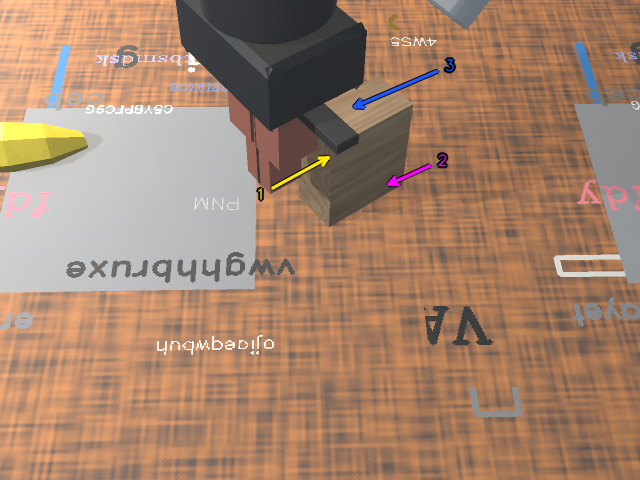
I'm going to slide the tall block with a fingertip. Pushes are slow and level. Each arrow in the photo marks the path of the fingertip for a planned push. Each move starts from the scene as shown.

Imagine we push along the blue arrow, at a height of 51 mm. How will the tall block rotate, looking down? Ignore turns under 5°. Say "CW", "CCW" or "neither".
CCW

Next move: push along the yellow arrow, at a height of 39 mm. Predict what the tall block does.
It slides along with almost no turn.
